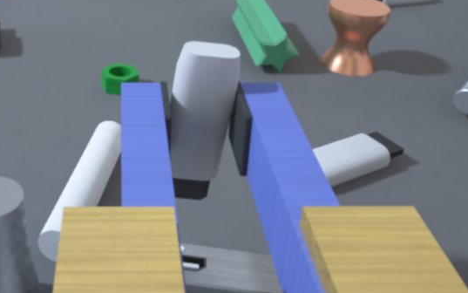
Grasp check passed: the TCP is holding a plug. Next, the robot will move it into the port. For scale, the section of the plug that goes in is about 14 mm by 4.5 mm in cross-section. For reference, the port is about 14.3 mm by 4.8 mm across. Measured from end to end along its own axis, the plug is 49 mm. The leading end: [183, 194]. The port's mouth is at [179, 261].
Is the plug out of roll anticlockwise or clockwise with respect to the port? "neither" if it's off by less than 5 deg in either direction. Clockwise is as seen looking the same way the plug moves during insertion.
Anticlockwise
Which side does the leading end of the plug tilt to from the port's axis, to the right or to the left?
Left
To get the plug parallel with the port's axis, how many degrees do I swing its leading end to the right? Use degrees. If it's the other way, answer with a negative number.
4.8
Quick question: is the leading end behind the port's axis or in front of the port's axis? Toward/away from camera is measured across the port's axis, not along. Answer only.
Behind
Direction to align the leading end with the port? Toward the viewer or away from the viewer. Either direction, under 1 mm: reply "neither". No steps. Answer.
Toward
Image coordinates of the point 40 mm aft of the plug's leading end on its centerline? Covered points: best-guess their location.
[206, 77]
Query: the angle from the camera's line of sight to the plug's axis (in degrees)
51.9 deg
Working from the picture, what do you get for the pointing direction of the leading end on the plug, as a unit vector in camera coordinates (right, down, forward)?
[-0.11, 0.89, 0.44]
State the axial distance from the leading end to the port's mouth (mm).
15.5 mm
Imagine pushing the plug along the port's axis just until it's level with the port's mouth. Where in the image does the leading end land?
[179, 234]
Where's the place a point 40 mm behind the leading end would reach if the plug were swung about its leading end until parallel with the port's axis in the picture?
[194, 75]
